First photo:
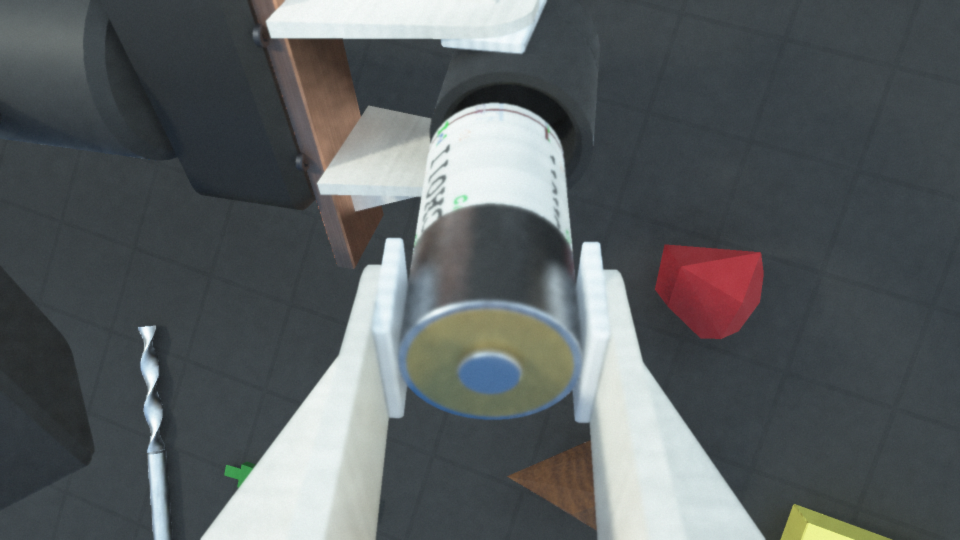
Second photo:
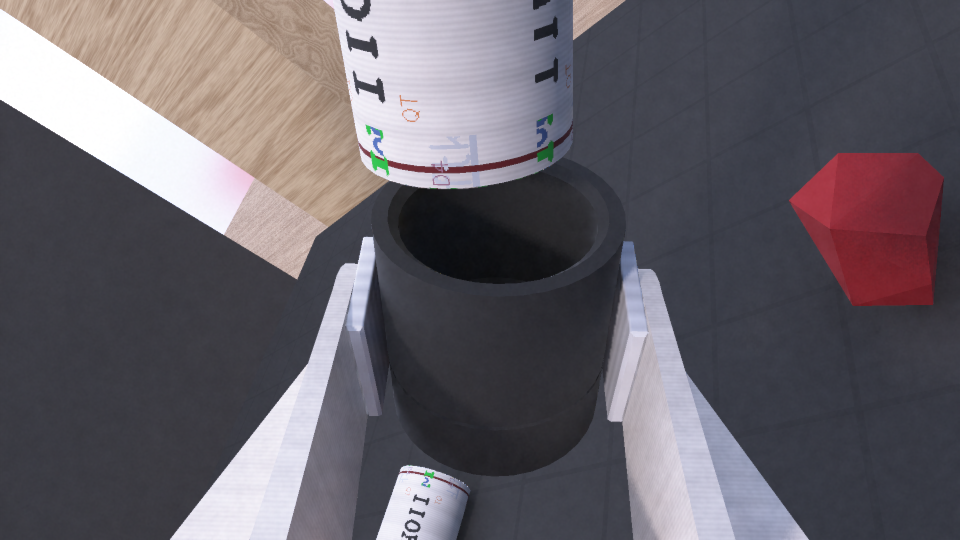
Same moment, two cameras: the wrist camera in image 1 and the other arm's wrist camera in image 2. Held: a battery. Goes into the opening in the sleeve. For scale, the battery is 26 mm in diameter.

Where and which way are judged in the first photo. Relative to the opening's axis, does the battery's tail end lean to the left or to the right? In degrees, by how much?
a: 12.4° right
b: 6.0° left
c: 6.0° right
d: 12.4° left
c
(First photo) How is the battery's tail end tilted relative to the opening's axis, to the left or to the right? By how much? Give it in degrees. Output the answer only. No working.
6.0° right
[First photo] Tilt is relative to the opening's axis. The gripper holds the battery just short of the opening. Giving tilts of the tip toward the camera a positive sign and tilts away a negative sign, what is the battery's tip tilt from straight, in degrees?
-5.5°
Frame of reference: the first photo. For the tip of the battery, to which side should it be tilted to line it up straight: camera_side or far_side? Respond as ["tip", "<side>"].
["tip", "camera_side"]
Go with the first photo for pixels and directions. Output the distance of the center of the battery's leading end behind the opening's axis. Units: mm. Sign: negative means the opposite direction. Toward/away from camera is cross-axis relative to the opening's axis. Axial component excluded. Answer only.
-3.7
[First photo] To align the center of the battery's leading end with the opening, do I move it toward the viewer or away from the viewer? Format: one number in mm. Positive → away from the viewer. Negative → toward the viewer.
+3.7
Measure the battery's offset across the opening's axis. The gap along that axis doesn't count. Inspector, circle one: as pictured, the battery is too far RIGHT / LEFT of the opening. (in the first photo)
Left
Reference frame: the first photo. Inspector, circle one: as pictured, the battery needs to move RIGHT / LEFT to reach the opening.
Right
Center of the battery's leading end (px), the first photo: (495, 162)
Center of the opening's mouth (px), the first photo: (510, 144)
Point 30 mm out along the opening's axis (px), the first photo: (489, 247)
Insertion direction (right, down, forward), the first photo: [0.15, -0.73, 0.66]
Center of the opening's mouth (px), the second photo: (498, 210)
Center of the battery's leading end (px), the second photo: (466, 143)
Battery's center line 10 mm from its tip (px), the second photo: (459, 62)
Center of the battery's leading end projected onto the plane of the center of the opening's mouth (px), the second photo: (467, 216)
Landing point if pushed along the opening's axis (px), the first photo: (502, 128)
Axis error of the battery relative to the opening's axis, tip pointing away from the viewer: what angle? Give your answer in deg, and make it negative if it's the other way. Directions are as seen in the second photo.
-7.1
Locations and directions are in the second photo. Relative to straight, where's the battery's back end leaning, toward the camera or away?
It's leaning away from the camera.
